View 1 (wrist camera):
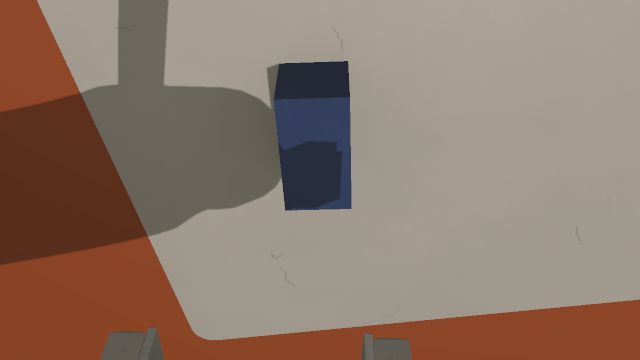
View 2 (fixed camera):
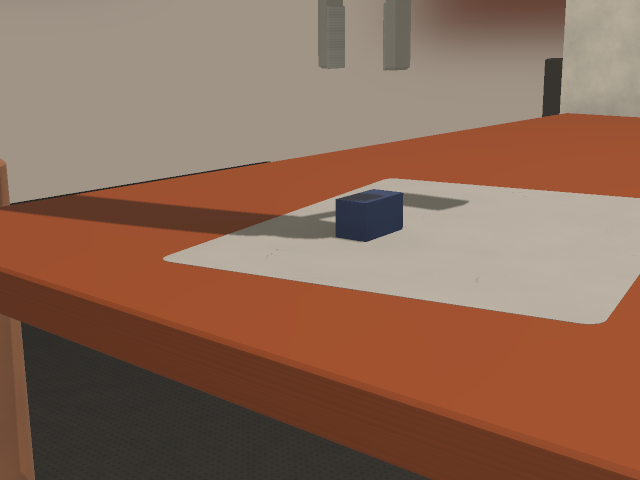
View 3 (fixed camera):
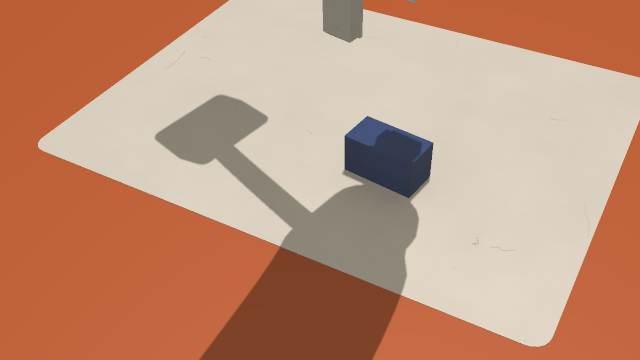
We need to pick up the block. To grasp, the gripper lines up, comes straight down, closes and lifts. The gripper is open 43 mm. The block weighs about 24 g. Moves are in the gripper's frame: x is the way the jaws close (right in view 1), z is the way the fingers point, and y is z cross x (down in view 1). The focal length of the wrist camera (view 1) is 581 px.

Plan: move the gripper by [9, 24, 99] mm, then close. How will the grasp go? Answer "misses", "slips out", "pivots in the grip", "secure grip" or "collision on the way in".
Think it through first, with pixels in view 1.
Open fingertips: [255, 170] and [369, 173]
Their height above the table: 8 mm
Way in: clear.
The fingers overlap it by 17 mm from their tips.
Width at the pads: 23 mm
Once gripped, the pads press on it head-on.
Weight: about 24 g
Center of mass: [316, 137], 19 mm horizontally from the middle of where it's gripped
The pads can hold that.
Answer: secure grip
